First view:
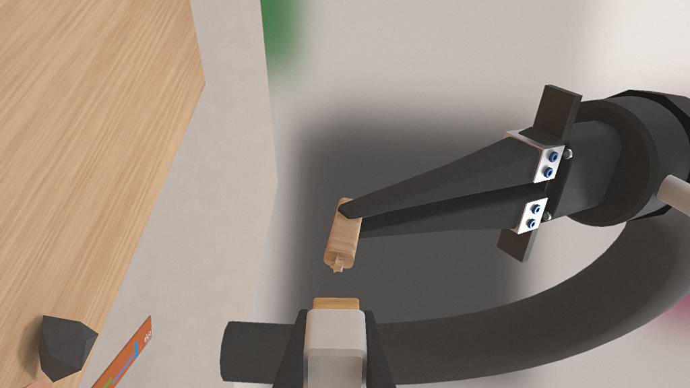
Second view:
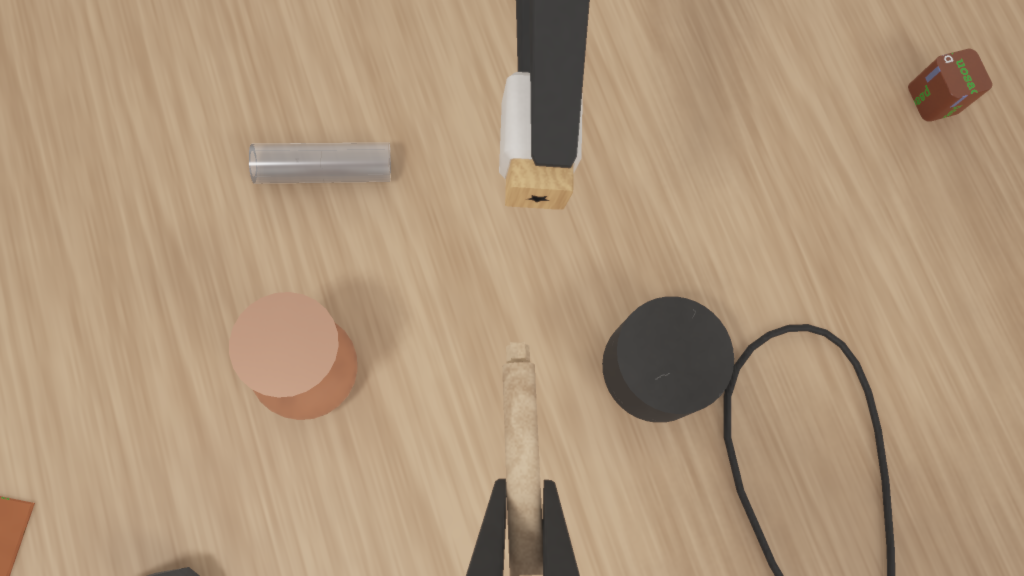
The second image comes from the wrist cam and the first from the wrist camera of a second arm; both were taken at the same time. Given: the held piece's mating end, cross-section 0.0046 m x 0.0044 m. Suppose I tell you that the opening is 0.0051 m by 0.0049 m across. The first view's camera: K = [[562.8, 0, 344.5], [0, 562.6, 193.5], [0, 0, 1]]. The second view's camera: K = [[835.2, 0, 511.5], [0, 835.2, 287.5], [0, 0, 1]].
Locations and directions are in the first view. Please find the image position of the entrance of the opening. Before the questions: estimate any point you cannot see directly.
[335, 315]
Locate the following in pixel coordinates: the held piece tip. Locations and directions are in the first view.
[336, 268]
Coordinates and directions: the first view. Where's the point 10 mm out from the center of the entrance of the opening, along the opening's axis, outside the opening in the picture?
[336, 295]
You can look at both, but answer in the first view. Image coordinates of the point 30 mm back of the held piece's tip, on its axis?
[347, 221]
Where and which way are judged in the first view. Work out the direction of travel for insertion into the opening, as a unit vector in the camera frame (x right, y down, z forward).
[0.00, 0.43, -0.90]
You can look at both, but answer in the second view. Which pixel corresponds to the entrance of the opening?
[538, 198]
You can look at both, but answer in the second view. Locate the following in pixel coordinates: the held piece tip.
[517, 344]
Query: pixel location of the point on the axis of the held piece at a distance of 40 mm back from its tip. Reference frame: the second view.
[526, 561]
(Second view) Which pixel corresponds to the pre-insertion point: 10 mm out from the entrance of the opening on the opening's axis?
[536, 246]
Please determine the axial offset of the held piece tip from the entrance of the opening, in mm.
30 mm
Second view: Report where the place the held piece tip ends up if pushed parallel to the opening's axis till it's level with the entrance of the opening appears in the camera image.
[522, 197]
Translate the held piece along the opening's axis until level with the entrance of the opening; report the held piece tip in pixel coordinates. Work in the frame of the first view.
[335, 324]
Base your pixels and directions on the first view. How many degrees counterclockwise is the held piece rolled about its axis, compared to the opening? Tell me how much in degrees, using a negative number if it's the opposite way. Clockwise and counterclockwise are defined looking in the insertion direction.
7
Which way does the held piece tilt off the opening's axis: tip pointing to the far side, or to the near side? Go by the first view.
far side
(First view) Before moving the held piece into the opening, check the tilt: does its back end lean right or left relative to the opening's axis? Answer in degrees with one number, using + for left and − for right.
-7
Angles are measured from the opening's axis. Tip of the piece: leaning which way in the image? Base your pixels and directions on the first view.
Left
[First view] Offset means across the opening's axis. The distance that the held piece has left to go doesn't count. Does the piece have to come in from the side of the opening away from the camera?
Yes
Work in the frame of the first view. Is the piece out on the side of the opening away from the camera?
Yes
